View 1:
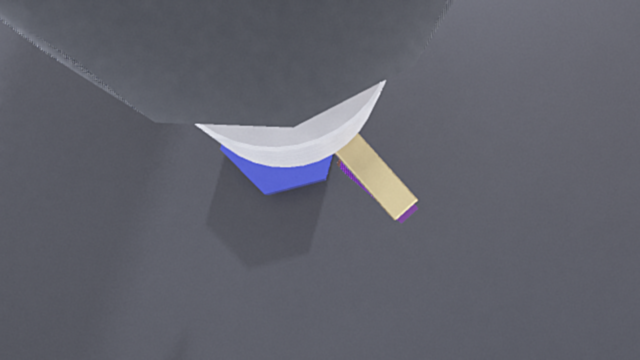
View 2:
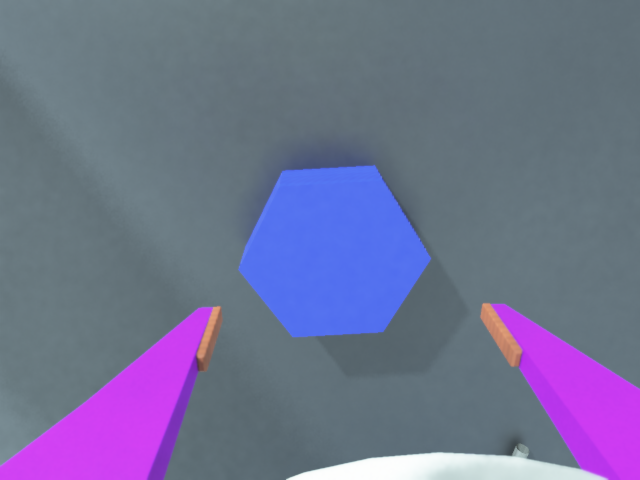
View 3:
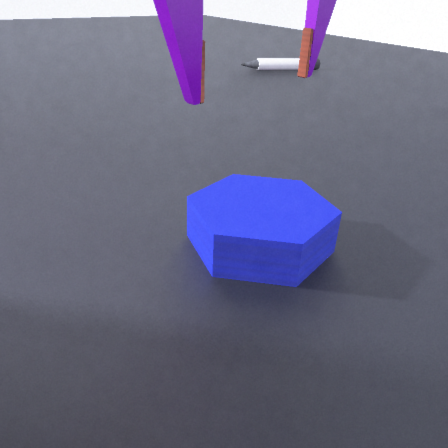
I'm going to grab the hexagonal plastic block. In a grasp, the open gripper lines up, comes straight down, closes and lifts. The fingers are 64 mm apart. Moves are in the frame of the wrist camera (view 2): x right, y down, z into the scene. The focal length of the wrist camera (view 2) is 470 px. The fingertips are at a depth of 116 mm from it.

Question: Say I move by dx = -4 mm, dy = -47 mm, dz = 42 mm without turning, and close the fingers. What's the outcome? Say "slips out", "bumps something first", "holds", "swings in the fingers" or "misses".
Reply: misses

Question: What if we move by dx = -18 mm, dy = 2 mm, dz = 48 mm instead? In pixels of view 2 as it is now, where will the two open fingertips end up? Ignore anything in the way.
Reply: (200, 297) and (383, 295)

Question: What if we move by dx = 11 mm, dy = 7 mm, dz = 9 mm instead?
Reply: (269, 332) and (508, 329)
